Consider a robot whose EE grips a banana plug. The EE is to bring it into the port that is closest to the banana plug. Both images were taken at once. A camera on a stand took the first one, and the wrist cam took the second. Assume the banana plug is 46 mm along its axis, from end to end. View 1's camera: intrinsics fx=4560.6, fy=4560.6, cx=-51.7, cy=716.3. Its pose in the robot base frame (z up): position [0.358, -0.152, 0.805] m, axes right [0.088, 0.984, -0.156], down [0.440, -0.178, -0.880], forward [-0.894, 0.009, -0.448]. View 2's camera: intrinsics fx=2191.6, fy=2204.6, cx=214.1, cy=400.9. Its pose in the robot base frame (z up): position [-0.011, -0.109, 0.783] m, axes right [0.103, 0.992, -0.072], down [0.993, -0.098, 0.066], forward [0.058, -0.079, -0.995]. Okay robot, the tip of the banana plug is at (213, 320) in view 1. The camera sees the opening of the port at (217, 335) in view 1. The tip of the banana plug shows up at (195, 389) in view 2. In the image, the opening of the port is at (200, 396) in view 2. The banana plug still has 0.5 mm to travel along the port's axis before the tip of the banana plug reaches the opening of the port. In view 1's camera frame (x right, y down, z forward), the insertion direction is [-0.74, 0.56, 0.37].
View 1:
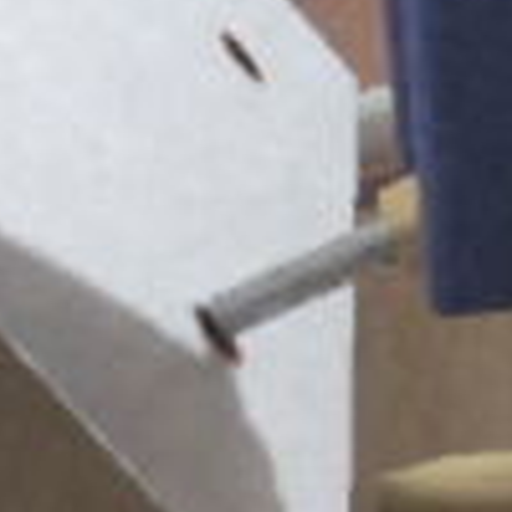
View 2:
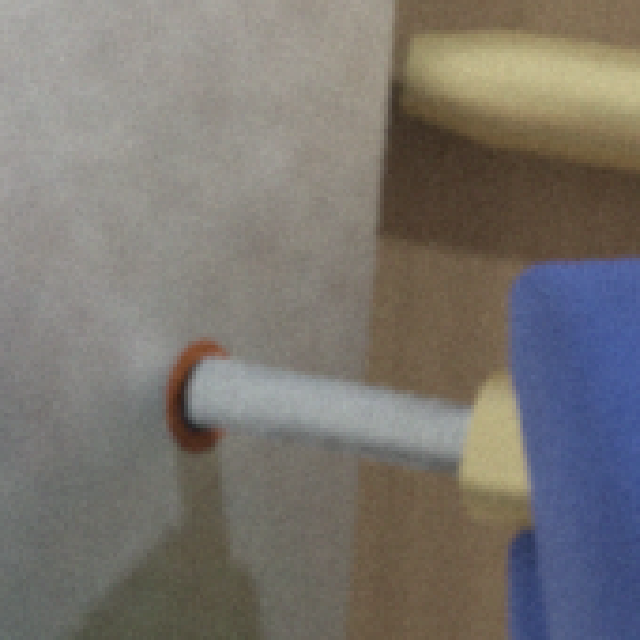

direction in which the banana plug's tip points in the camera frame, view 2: [-0.89, -0.17, 0.42]
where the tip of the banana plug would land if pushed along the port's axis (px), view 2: (189, 388)
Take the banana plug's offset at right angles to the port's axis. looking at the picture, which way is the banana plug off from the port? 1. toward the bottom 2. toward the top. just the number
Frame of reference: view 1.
2
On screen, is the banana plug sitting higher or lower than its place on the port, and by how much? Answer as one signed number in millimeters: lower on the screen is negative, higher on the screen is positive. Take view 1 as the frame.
+1 mm
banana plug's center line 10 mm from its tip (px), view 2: (353, 419)
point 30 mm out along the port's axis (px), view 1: (493, 122)
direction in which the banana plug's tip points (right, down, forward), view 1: [-0.85, 0.37, 0.37]
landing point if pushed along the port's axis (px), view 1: (209, 324)
